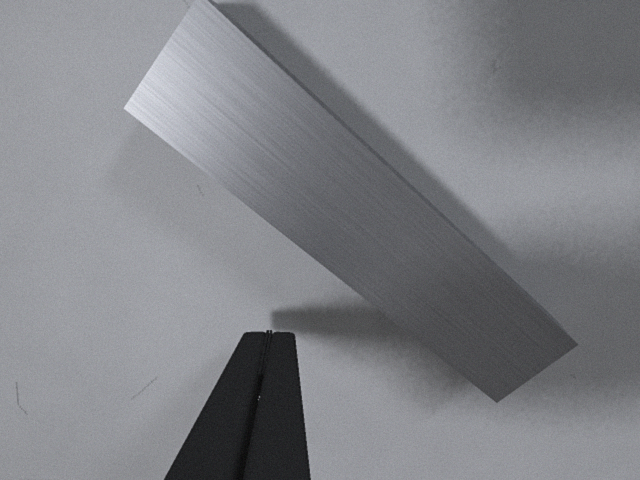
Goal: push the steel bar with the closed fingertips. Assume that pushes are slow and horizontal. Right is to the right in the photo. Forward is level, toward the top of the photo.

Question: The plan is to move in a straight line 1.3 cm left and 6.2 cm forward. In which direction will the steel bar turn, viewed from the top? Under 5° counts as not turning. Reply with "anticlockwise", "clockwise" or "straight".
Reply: clockwise

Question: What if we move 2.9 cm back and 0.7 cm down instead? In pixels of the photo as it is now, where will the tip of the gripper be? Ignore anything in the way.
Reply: (276, 399)

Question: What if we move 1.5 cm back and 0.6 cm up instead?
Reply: (270, 396)

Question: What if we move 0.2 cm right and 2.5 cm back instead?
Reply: (279, 408)

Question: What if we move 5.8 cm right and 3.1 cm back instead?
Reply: (464, 421)
